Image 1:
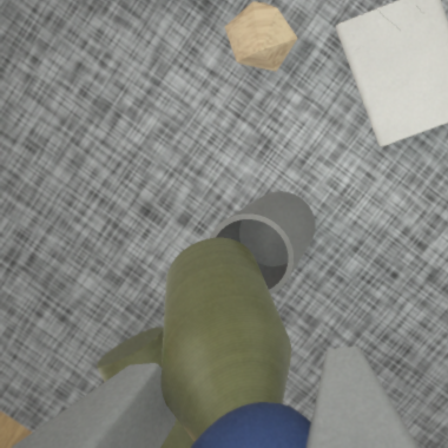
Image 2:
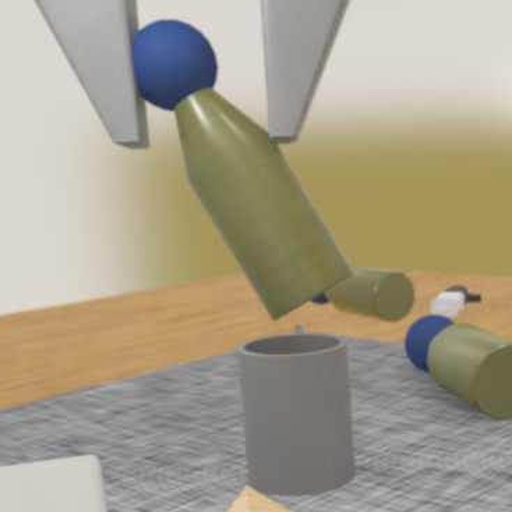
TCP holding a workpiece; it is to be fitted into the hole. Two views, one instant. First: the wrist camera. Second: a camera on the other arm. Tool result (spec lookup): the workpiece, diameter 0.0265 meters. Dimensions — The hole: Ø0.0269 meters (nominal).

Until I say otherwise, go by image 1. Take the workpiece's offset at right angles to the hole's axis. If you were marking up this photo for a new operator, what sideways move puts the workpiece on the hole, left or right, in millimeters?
Right, 7 mm

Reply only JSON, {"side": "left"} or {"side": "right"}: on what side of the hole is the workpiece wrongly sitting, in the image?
{"side": "left"}

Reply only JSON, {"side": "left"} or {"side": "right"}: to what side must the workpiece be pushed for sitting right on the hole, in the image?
{"side": "right"}

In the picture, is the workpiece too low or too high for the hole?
It's too low in the picture.

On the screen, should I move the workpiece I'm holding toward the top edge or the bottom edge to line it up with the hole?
top

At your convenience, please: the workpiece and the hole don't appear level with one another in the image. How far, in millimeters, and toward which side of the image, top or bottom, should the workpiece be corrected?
Toward the top, 2 mm

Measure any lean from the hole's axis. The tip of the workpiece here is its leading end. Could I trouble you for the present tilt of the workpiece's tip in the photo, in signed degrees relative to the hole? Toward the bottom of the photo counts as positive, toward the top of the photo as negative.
-5°

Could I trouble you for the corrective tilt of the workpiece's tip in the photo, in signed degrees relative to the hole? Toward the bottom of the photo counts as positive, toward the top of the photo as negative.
+5°

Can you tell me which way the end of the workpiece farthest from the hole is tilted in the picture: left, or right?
Right
